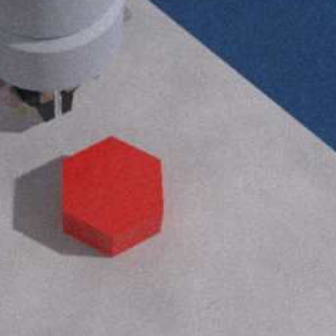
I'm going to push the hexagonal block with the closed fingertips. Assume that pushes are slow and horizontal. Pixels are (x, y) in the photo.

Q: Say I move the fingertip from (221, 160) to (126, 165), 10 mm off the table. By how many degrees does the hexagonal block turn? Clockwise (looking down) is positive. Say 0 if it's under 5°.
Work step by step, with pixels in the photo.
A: In the photo, it goes mostly left.
The center of mass is at (111, 196).
The push's line passes above the center of mass.
Pushing left, above the center of mass, turns it counterclockwise.
Answer: -37
